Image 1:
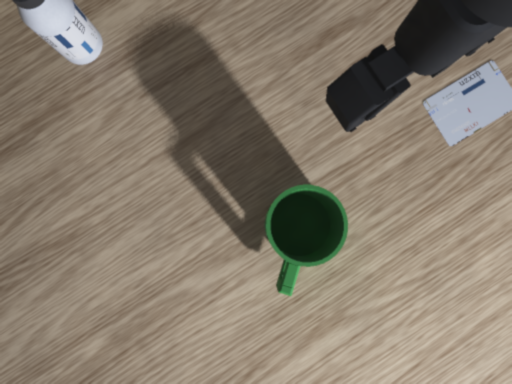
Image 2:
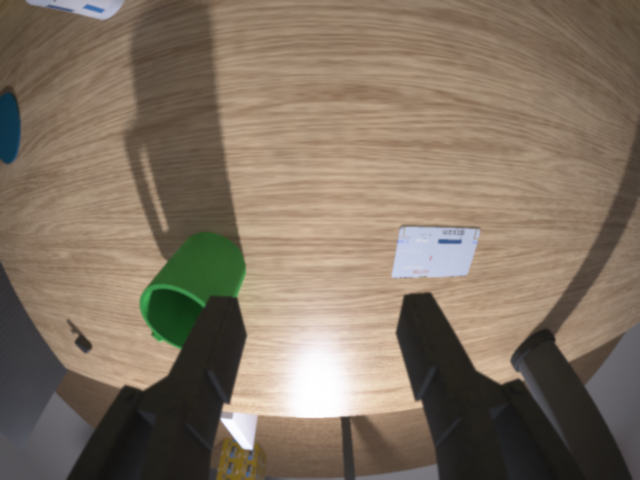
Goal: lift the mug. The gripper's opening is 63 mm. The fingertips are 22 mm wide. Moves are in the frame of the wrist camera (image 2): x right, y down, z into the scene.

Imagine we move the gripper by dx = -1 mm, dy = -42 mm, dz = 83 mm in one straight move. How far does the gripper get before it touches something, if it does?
All the way

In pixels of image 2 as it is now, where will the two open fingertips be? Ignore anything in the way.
[274, 224] and [364, 222]
